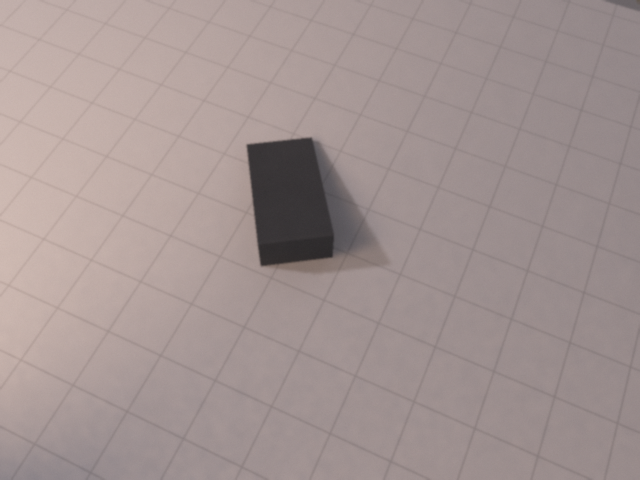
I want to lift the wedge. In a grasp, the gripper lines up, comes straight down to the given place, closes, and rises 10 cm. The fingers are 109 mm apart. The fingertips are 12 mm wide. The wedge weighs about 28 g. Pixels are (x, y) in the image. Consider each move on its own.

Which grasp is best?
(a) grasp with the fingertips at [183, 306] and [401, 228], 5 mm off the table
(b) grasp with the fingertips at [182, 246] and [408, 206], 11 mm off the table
(b)

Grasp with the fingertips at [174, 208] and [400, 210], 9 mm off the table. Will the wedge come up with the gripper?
Yes.

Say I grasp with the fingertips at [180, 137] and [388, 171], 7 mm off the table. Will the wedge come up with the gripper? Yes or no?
No

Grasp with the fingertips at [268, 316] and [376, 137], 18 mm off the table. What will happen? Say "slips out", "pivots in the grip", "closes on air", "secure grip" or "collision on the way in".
slips out

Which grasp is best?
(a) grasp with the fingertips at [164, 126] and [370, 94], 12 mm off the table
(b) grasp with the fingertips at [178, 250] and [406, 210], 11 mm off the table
(b)

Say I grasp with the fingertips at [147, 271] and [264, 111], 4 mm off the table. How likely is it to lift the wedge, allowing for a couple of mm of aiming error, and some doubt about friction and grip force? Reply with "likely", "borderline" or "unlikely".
unlikely
